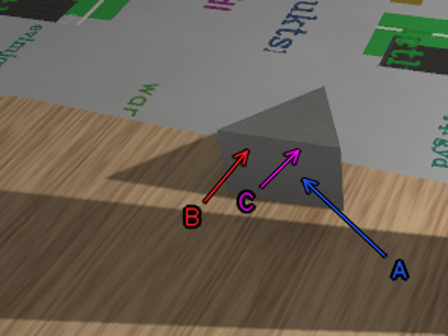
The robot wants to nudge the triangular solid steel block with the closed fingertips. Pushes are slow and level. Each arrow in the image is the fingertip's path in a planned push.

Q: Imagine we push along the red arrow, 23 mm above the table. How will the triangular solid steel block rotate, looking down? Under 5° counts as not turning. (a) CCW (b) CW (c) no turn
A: b
